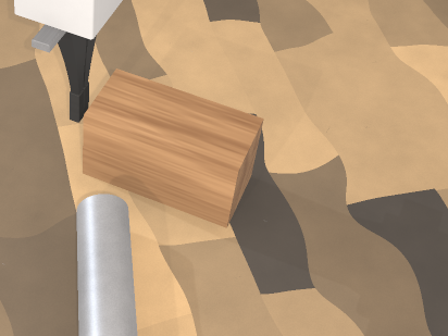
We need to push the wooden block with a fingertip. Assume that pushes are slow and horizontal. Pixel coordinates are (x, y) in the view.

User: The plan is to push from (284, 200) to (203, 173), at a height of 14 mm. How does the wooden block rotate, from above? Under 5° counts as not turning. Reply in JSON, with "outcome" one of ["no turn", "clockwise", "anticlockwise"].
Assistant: {"outcome": "no turn"}
